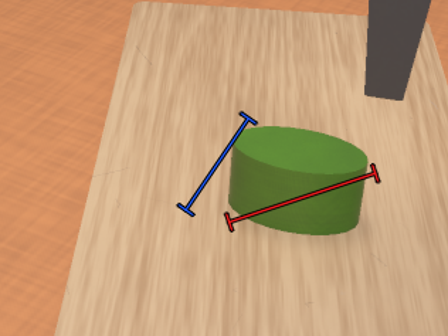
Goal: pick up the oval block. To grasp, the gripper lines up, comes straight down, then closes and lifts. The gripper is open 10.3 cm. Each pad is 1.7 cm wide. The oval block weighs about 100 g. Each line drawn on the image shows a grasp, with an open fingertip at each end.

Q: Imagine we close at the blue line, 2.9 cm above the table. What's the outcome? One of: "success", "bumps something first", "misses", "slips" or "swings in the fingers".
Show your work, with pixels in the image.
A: Open fingertips: (185, 210) and (248, 118)
Way in: clear.
The fingers overlap it by 1.3 cm from their tips.
They meet a corner or a slope.
That's too steep for friction to hold.
Answer: slips
